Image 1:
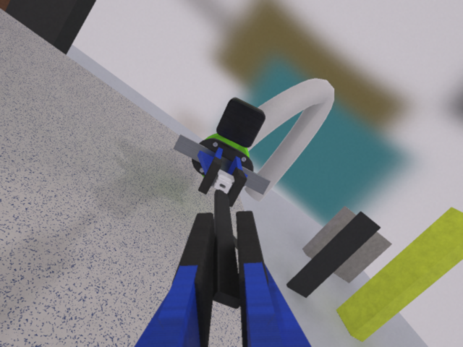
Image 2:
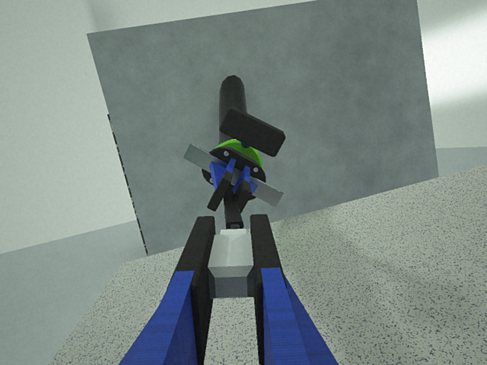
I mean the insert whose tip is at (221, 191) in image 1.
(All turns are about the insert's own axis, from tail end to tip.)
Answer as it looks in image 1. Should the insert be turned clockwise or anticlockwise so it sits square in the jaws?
Anticlockwise
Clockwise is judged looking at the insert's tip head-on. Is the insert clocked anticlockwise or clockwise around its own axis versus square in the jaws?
Anticlockwise
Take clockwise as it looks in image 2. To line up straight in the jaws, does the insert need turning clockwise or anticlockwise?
Clockwise
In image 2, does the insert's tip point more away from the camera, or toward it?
Toward
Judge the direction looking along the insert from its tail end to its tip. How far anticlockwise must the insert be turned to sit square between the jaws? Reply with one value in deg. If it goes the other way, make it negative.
31
